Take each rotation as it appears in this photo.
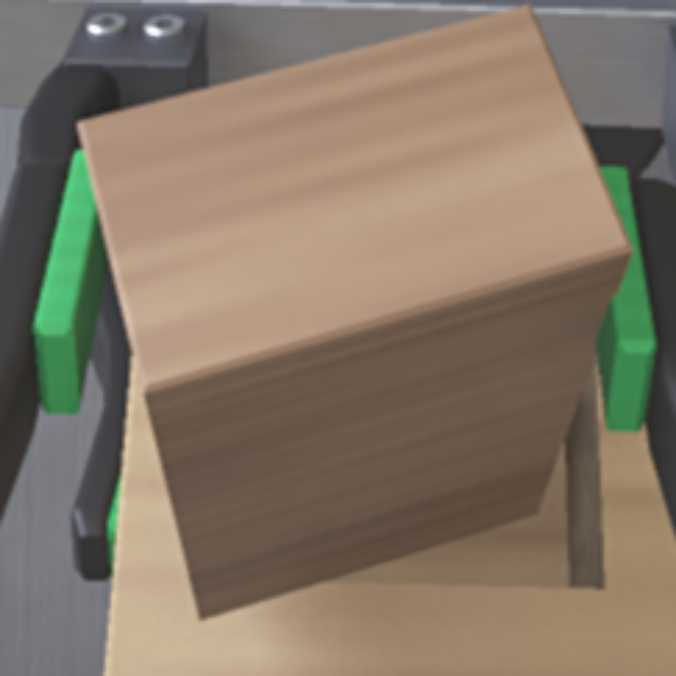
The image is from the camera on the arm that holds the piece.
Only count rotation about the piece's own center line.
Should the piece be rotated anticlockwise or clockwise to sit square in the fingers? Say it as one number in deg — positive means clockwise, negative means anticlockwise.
19
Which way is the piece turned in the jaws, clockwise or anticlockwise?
Anticlockwise
